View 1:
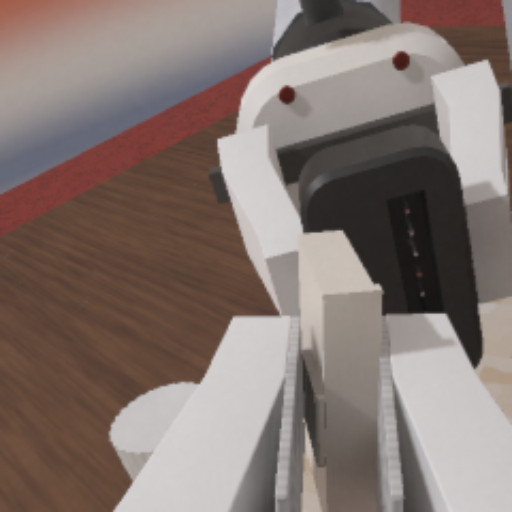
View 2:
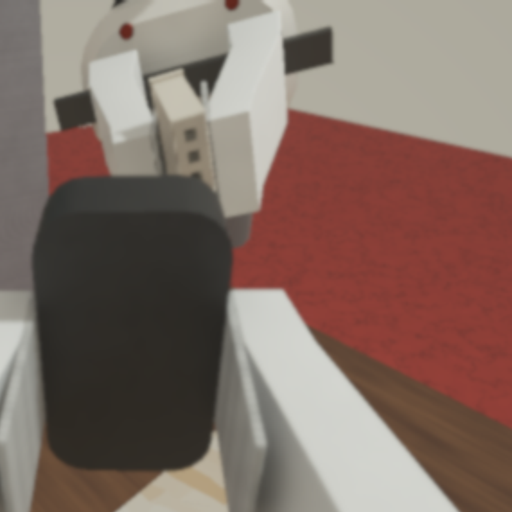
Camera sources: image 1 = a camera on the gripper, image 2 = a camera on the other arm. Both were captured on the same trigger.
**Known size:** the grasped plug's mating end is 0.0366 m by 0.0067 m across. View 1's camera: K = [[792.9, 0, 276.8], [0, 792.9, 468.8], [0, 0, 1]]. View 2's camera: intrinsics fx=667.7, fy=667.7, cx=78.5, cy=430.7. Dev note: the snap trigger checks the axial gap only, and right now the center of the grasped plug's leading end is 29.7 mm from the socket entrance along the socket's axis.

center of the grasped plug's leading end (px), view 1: [322, 345]
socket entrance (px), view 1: [422, 287]
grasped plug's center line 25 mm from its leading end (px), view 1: [349, 422]
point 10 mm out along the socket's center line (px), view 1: [429, 310]
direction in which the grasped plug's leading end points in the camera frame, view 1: [-0.10, -0.54, 0.83]
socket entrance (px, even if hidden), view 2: [105, 316]
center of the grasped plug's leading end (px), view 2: [201, 206]
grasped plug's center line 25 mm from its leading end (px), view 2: [180, 162]
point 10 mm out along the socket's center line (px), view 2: [106, 290]
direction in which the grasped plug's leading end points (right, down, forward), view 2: [0.06, 0.66, -0.75]
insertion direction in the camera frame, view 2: [-0.07, 0.64, -0.77]
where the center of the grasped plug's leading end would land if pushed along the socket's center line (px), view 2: [214, 272]
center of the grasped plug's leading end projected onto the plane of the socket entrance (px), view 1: [316, 271]
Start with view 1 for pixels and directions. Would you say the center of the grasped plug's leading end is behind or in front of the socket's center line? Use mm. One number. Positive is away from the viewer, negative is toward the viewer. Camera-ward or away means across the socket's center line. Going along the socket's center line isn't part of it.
-8.5
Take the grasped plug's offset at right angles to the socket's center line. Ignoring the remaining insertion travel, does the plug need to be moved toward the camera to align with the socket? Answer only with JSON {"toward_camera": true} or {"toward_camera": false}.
{"toward_camera": false}
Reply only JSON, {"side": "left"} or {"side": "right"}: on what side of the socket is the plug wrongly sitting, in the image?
{"side": "left"}
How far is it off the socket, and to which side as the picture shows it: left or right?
19.0 mm to the left
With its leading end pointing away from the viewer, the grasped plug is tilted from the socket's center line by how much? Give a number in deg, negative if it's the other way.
2
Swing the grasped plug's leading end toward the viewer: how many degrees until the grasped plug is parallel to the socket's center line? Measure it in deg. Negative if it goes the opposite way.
2
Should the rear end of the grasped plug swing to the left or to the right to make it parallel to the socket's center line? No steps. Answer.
left
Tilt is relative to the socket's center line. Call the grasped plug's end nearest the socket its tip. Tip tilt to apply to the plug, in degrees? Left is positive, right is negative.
-7°
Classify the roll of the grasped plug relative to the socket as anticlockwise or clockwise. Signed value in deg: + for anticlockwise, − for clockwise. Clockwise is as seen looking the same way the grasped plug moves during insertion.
-13
